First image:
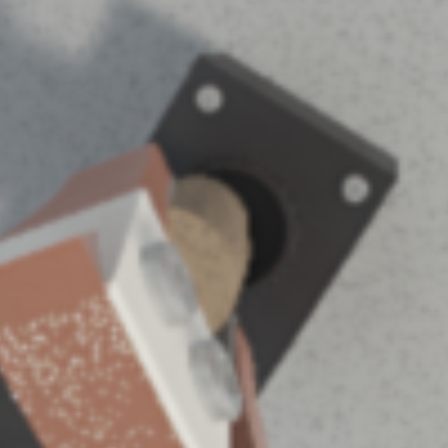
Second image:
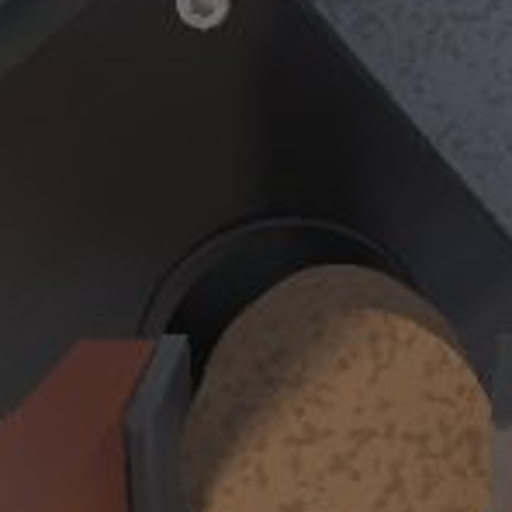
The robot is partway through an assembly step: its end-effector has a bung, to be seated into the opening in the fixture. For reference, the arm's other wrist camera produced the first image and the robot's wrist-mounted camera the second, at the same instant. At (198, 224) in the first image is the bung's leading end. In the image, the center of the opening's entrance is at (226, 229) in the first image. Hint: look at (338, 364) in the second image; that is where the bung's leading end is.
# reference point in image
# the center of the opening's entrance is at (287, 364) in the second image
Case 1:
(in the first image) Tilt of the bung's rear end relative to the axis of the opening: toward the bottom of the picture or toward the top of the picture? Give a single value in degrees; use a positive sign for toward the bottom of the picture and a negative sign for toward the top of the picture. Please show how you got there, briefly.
Leading end at (198, 224)
10 mm back along its center line: (185, 244)
If it were straight, that would be at (187, 235)
The difference has a component of 9.6 px toward the bottom of the picture
At about 6.32 px/mm, that's 9.6 / 6.32 = 1.5 mm
Its rear end leans asin(1.5 / 10) = 9° that way, so its leading end points toward the top of the picture
So: +9
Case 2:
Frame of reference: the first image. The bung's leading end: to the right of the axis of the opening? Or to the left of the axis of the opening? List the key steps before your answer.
Leading end at (198, 224), opening at (226, 229)
Gap along the axis ≈ 7.4 mm
Pushed straight in, it lands at (206, 216)
Its miss has a component of 19.4 px to the left
Scale that way ≈ 5.77 px/mm
Offset = 19.4 / 5.77 = 3.4 mm
So: left
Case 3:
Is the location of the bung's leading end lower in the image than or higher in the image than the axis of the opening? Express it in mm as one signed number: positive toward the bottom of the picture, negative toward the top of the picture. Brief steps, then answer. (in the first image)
Leading end at (198, 224), opening at (226, 229)
Gap along the axis ≈ 7.4 mm
Pushed straight in, it lands at (206, 216)
Its miss has a component of 12.5 px toward the top of the picture
Scale that way ≈ 5.76 px/mm
Offset = 12.5 / 5.76 = 2.2 mm
So: -2.2
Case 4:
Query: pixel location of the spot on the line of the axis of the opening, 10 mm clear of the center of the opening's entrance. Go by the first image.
(216, 240)
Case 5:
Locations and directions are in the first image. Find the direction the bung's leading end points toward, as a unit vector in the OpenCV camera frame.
[0.15, -0.24, 0.96]
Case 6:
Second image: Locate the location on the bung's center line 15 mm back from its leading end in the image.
(340, 421)
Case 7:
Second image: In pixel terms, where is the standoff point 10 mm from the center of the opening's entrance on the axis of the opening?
(303, 408)
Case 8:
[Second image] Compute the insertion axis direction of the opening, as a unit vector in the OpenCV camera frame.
[-0.23, -0.25, 0.94]
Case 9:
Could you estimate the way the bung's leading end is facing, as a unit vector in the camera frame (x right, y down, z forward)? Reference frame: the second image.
[-0.10, -0.17, 0.98]
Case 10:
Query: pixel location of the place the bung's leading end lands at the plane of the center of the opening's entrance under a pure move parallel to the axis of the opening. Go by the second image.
(326, 333)
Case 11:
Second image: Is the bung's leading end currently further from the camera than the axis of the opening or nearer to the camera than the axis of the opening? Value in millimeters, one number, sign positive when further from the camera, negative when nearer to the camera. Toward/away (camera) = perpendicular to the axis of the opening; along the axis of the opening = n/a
-1.3
